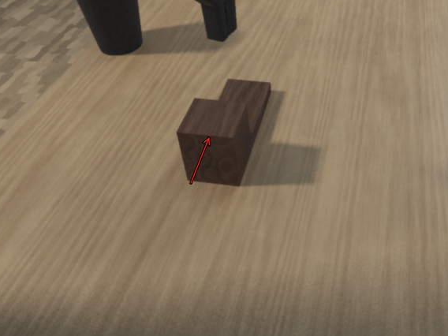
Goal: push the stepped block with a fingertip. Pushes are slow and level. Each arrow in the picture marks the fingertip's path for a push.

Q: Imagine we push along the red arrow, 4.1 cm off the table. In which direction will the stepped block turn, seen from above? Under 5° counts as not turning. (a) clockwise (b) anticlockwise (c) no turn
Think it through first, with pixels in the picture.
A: The push goes from (190, 183) to (208, 138).
In the picture, it goes mostly up.
The center of mass is at (224, 131). Projected to the push's height, it's at (222, 114).
The push's line passes through the center of mass.
Pushing up, through the center of mass, slides it with almost no turn.
Answer: c
